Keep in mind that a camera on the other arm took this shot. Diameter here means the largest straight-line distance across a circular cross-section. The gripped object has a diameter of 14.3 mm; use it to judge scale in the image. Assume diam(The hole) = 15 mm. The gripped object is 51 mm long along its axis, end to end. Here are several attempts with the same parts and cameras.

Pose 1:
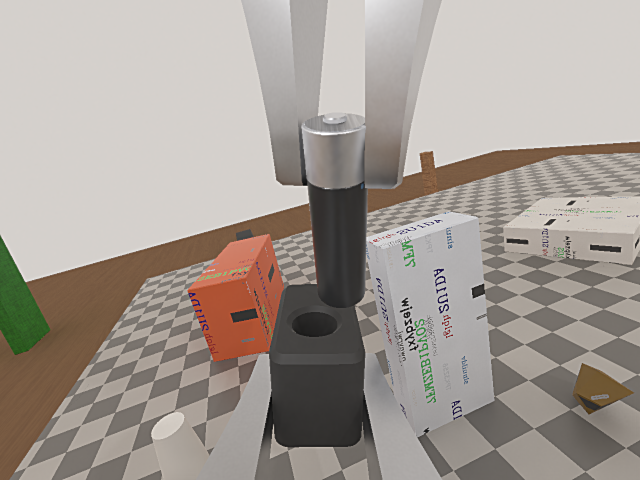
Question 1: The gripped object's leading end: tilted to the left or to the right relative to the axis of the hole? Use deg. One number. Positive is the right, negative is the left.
3
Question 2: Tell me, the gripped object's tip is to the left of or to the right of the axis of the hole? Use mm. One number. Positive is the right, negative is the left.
8.3
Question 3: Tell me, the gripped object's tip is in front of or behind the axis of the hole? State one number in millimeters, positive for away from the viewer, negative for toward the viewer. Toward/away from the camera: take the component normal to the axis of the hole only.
-3.3
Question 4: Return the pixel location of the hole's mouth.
(314, 319)

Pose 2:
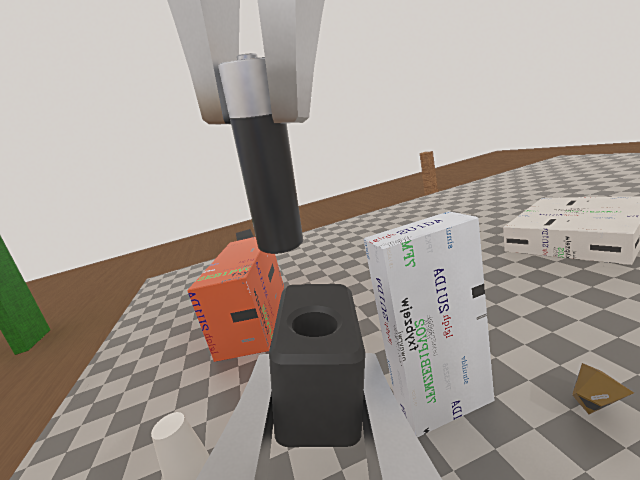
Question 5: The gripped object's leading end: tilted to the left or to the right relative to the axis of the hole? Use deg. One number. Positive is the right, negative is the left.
6
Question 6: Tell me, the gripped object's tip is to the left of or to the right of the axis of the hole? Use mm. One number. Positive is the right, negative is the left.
-10.1
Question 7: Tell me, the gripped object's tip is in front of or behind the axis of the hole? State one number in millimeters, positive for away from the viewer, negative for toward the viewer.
4.5
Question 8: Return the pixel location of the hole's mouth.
(314, 319)

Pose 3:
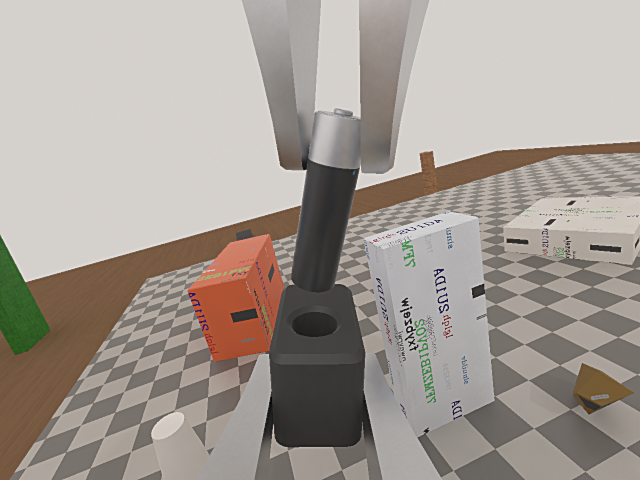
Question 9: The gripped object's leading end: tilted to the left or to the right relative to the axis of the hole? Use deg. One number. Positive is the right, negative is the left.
-9
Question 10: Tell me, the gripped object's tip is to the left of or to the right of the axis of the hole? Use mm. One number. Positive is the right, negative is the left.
-0.5
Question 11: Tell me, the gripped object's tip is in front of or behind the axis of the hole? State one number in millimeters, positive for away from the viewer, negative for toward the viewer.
2.6
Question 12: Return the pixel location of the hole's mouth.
(314, 319)

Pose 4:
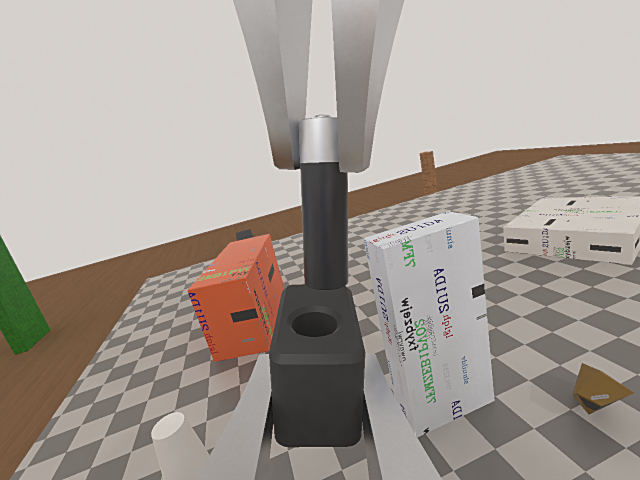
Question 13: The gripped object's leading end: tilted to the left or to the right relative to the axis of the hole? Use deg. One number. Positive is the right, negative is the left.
1
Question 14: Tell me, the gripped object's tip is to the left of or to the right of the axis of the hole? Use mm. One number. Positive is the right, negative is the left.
3.9
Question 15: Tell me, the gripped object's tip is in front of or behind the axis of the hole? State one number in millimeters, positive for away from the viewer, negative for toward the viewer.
3.9
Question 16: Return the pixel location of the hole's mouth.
(314, 319)

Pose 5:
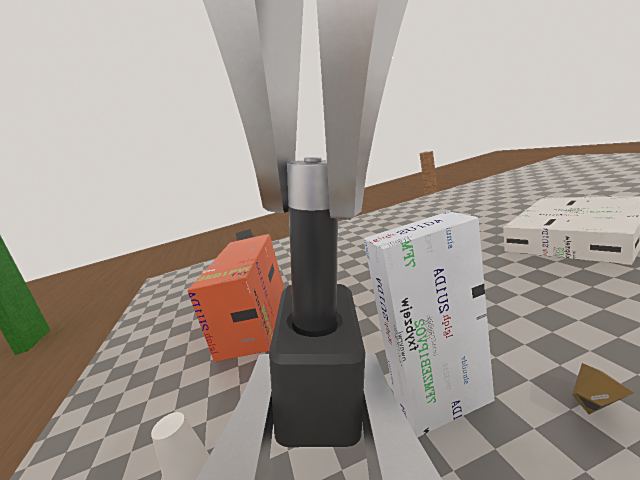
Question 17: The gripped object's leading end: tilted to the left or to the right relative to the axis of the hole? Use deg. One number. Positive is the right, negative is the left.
0
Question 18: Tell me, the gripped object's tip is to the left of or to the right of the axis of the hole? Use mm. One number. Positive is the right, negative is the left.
0.0
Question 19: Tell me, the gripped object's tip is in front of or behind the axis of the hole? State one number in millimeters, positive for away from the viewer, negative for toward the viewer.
0.0
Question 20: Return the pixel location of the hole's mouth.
(314, 319)

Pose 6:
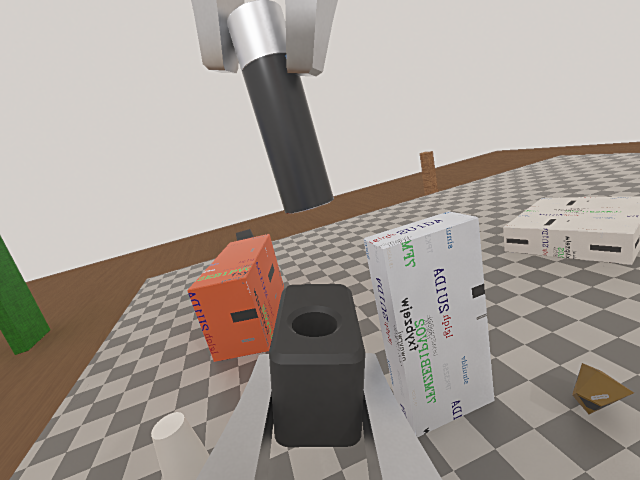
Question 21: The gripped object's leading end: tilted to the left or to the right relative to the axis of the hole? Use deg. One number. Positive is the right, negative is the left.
15
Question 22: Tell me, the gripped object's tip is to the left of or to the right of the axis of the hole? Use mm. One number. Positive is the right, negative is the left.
-1.0
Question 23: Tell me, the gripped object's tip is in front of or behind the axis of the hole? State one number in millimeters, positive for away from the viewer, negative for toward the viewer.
-2.2
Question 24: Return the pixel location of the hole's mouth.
(314, 319)

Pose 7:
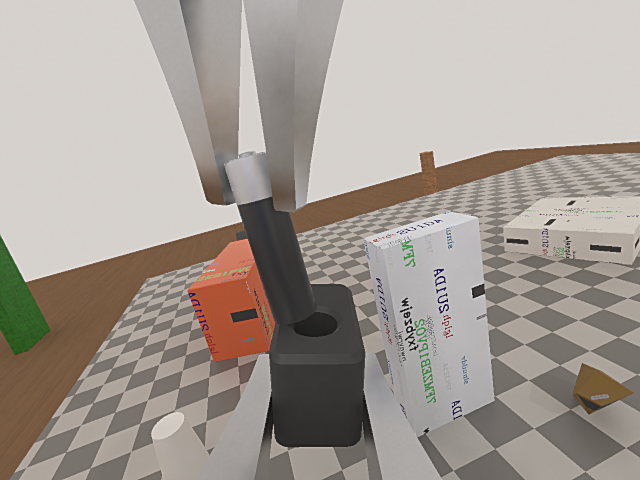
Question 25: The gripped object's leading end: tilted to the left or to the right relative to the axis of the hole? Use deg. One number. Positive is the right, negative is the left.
14
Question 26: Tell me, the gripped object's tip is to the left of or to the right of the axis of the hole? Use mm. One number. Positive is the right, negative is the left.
-6.1
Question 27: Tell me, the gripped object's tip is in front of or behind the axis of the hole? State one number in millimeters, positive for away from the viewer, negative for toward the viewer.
-0.6
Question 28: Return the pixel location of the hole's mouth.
(314, 319)

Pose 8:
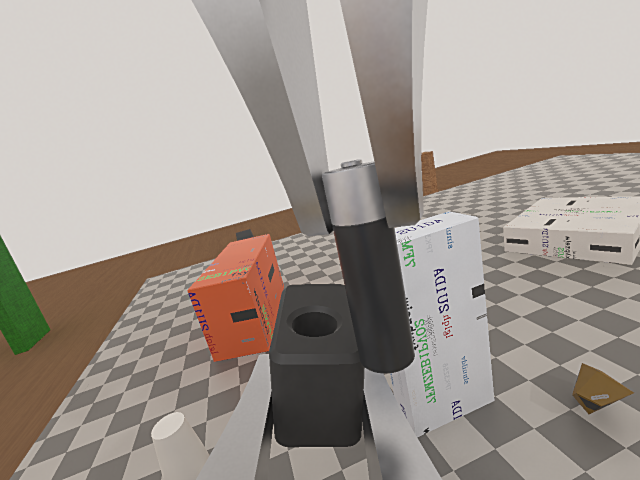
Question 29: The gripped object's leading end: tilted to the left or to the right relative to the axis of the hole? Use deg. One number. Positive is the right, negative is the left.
12
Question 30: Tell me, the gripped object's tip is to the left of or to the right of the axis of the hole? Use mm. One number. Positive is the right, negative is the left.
21.2
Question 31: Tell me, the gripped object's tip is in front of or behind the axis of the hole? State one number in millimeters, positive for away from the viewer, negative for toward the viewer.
-17.8
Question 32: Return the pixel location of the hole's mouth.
(314, 319)
